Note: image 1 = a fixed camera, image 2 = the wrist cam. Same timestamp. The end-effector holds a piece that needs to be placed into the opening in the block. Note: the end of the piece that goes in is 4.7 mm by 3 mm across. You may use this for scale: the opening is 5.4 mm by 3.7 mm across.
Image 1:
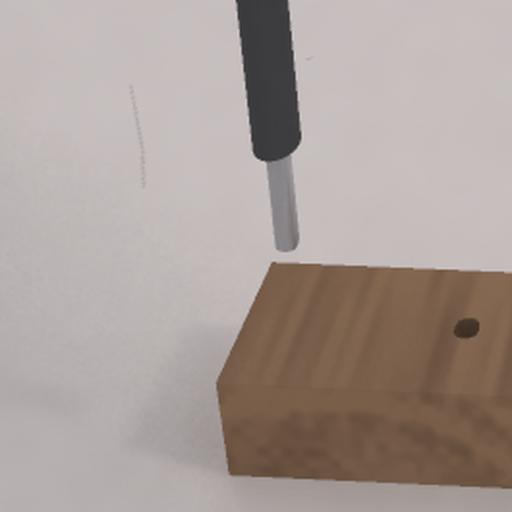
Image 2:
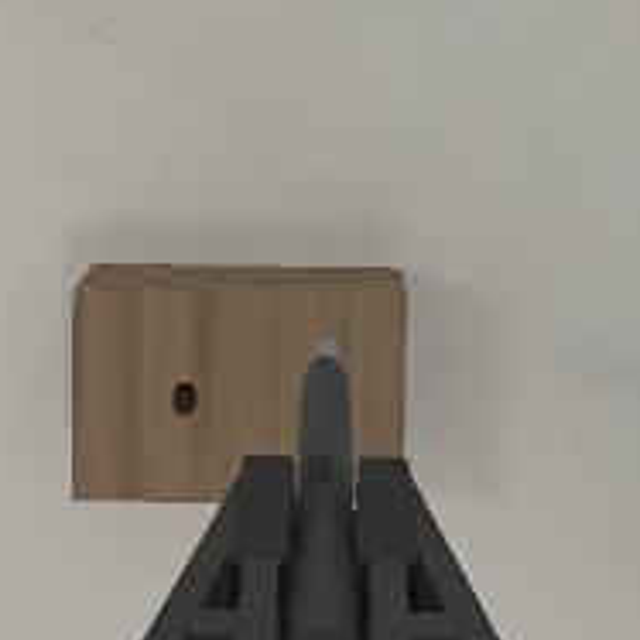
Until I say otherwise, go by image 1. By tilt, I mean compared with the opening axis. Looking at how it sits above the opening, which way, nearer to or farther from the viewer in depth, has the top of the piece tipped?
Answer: Away from the viewer
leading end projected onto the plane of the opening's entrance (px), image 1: (302, 377)
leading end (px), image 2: (326, 354)
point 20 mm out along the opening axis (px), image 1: (460, 215)
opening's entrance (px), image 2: (184, 399)
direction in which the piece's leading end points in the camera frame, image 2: [0.00, -0.07, 1.00]
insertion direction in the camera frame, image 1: [-0.02, 0.86, 0.52]
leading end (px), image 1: (287, 244)
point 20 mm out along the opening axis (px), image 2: (167, 449)
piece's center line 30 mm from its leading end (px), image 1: (267, 46)
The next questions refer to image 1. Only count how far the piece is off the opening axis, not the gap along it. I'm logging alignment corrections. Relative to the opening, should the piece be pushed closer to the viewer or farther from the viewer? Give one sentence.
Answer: It should be pushed farther from the viewer.
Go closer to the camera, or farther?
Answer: Farther.
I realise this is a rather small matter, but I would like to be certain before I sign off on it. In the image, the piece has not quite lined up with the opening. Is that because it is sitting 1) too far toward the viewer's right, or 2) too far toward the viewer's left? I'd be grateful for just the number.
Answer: 2
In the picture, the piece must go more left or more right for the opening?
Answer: More right
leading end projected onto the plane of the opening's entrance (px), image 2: (327, 308)
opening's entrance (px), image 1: (466, 328)
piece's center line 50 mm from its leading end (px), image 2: (324, 531)
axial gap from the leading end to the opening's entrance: 22.9 mm
